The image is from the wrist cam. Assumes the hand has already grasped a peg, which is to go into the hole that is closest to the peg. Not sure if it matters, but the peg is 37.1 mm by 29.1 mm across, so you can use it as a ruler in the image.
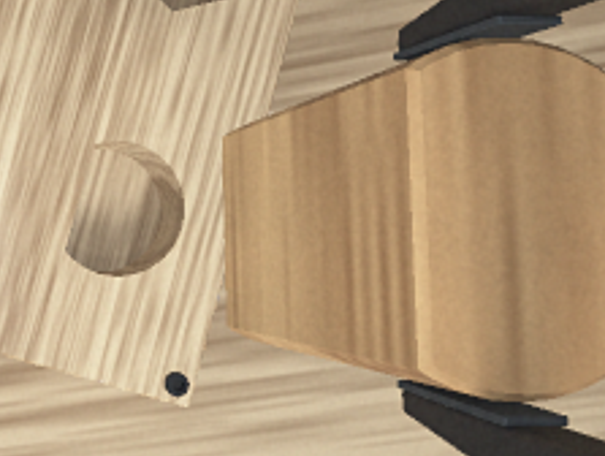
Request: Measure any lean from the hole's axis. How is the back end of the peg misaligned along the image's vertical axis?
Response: Tilted up
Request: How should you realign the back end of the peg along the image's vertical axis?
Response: Tilt it down
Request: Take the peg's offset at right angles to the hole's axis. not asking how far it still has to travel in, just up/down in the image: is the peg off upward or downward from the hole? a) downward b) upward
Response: a
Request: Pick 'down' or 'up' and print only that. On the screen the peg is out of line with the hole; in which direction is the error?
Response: down
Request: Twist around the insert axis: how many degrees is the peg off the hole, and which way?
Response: 16°, counterclockwise
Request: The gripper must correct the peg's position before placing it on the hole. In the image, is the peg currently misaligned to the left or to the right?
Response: To the right
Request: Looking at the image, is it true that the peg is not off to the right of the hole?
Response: No
